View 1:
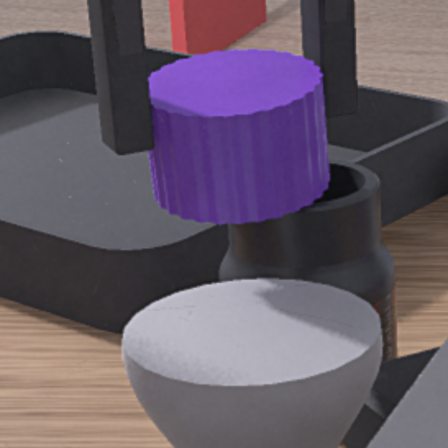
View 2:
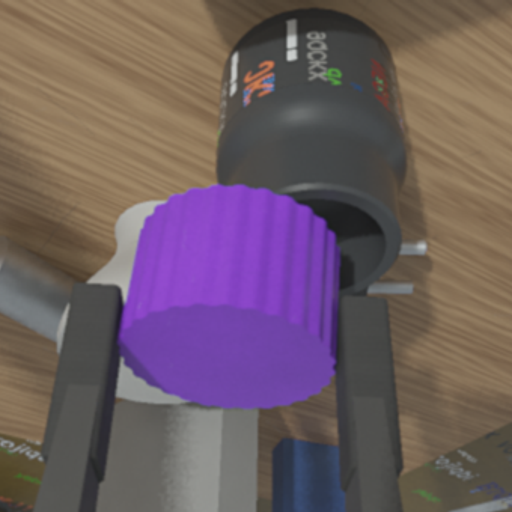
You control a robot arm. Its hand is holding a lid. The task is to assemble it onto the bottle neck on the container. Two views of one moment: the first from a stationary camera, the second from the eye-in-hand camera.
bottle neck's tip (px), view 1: (302, 182)
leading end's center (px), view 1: (241, 185)
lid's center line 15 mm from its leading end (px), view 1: (235, 126)
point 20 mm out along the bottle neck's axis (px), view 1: (298, 101)
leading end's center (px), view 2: (239, 253)
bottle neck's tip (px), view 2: (313, 250)
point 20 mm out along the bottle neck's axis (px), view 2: (315, 328)
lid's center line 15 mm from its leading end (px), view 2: (232, 314)
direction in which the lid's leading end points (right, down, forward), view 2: [0.08, -0.88, 0.47]
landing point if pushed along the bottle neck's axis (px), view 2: (239, 246)
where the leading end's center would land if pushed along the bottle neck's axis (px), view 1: (242, 193)

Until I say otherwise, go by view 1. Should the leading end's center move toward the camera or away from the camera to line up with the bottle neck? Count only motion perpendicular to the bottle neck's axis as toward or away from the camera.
away

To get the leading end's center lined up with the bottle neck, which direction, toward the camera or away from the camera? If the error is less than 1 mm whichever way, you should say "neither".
away

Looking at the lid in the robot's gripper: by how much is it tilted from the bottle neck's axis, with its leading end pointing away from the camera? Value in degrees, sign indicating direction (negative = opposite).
5

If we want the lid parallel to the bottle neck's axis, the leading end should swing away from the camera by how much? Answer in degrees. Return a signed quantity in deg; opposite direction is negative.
-5

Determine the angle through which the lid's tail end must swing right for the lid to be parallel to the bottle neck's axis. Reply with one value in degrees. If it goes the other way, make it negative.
2

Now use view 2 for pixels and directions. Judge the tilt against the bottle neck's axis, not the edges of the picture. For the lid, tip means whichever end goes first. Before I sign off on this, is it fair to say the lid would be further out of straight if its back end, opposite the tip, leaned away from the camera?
Yes
